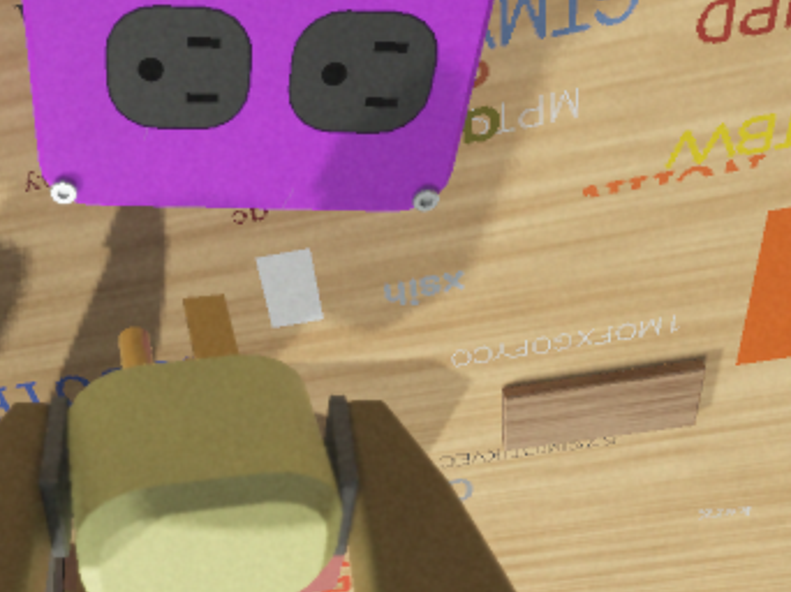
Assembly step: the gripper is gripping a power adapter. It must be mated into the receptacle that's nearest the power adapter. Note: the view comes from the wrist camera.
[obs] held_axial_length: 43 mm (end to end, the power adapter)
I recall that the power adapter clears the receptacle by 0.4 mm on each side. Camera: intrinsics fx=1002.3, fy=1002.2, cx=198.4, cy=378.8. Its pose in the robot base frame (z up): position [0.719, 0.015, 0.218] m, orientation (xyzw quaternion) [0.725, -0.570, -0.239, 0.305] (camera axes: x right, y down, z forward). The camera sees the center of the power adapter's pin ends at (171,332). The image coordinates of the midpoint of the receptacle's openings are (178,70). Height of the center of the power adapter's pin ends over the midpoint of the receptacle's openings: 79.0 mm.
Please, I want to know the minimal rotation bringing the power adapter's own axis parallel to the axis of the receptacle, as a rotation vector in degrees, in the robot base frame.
[-8, -2, 0]
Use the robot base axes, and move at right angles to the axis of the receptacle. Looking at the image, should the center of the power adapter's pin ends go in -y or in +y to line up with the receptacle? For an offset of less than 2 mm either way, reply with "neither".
neither
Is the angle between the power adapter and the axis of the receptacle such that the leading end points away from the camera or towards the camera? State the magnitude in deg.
0 degrees
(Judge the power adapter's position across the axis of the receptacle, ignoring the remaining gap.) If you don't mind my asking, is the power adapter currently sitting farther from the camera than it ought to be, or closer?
farther
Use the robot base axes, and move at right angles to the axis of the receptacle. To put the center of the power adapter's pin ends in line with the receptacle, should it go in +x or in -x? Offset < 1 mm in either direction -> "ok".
+x
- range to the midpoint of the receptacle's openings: 22.1 cm
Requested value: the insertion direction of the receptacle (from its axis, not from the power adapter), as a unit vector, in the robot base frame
[0.00, 0.00, -1.00]
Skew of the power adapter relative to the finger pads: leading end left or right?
left
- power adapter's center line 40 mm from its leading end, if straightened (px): (165,544)
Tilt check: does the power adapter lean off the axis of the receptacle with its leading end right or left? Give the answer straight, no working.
left
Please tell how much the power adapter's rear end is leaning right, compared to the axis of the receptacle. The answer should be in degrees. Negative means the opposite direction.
8
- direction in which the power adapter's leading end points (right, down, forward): [-0.14, -0.71, 0.69]
